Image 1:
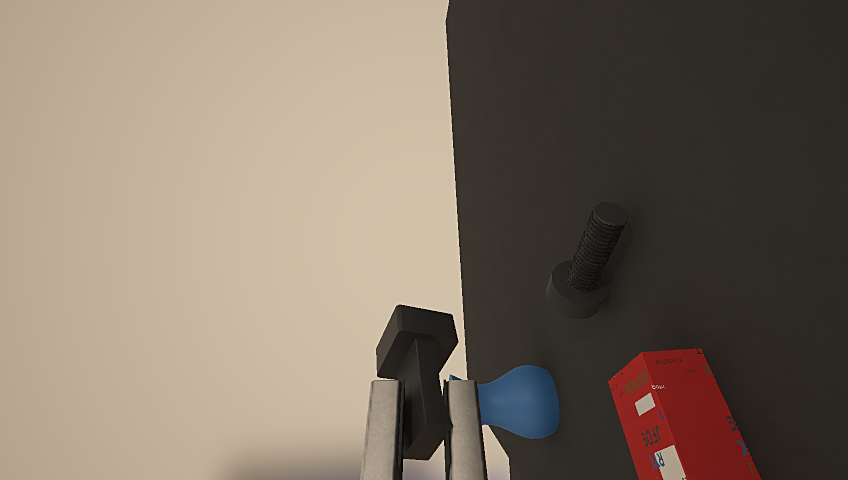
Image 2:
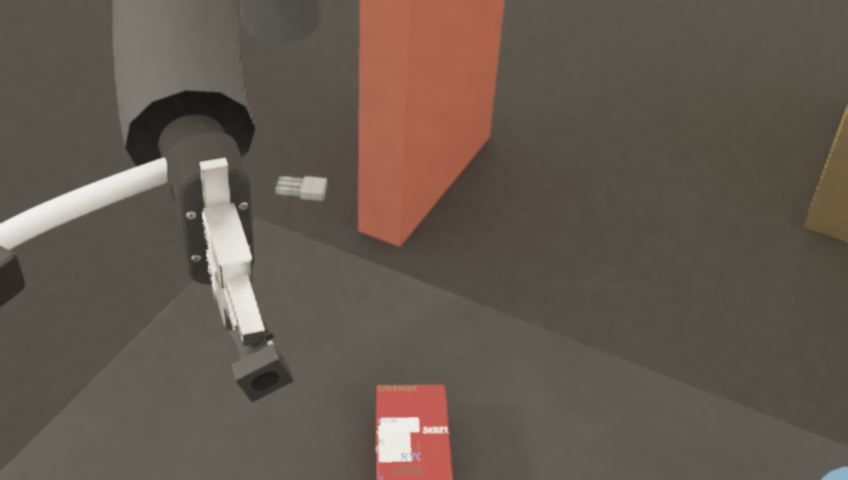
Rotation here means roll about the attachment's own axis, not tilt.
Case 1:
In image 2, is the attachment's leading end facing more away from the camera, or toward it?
toward
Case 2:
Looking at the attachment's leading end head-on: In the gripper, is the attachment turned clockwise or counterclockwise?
counterclockwise
